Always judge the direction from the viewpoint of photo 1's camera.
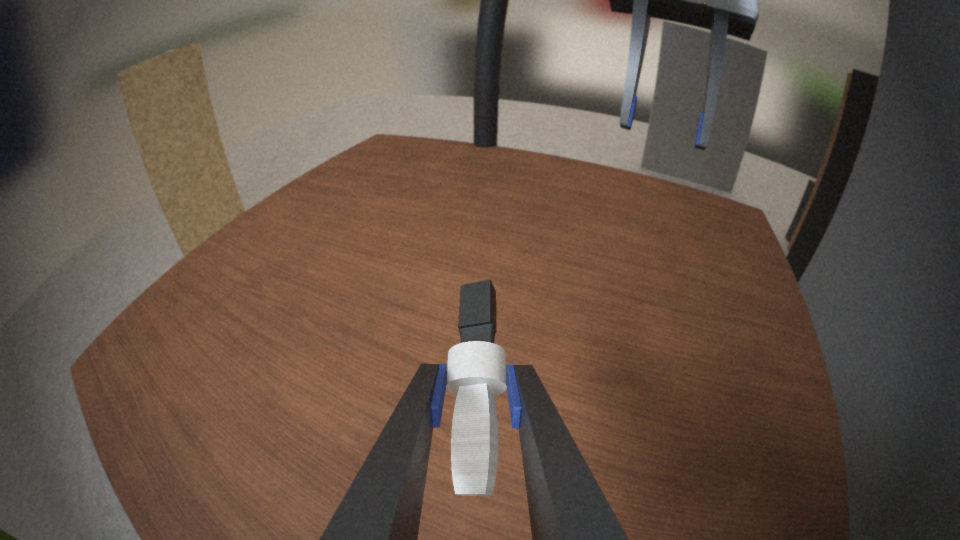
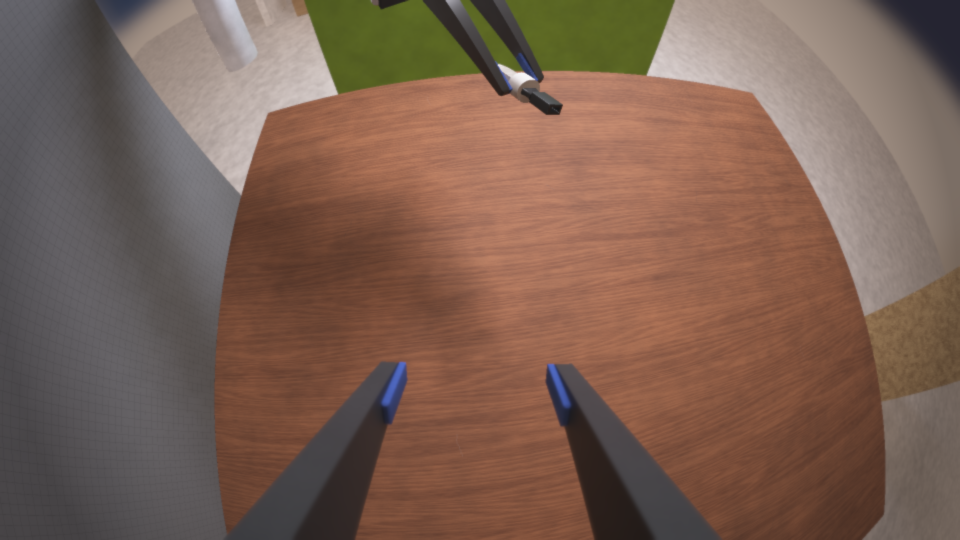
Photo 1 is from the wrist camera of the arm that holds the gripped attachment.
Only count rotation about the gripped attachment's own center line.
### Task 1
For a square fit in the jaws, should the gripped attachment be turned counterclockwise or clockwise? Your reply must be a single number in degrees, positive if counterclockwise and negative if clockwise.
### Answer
-19
